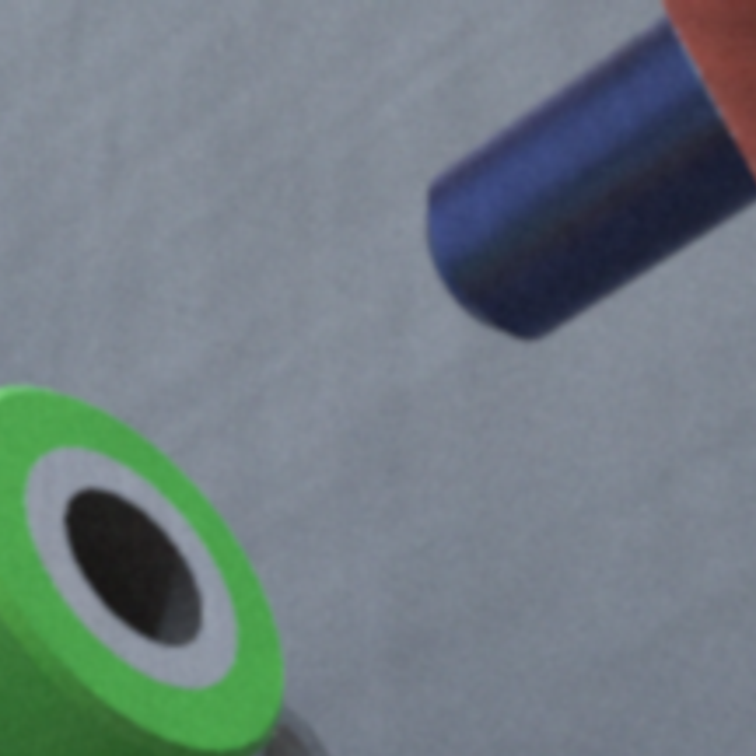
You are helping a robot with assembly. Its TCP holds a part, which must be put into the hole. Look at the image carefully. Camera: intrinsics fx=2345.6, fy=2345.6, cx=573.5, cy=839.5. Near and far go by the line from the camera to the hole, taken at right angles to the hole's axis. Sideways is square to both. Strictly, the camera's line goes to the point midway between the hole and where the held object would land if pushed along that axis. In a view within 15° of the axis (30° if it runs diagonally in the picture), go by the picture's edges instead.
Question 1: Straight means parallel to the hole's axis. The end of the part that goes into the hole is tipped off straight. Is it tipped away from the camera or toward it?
away
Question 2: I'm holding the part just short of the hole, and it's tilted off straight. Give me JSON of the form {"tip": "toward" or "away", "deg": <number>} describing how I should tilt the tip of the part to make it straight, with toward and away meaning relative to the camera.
{"tip": "toward", "deg": 6.9}
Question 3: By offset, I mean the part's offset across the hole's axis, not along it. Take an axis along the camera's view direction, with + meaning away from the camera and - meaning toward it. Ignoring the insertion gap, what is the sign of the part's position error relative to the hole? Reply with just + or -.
+
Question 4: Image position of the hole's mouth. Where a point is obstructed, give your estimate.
[134, 567]
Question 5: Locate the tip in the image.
[470, 269]
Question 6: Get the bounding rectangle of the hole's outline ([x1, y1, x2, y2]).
[62, 488, 203, 648]
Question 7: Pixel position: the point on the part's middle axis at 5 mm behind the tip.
[605, 179]
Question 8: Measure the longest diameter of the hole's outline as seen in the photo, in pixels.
190 px
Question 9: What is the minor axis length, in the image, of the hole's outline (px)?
96 px
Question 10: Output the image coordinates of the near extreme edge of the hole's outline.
[95, 598]
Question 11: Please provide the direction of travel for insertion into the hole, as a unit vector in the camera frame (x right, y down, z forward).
[-0.76, 0.47, 0.44]
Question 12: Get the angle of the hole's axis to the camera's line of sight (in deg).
59.1°
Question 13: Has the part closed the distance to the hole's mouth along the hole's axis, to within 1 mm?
No
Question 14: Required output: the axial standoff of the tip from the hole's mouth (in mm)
14.2 mm
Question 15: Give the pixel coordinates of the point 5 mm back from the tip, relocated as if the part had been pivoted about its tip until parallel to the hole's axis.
[604, 165]
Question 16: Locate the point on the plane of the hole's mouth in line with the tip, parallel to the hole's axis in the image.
[132, 532]
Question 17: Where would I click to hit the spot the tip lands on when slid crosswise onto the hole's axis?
[477, 304]
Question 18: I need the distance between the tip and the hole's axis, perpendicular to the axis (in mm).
1.5 mm
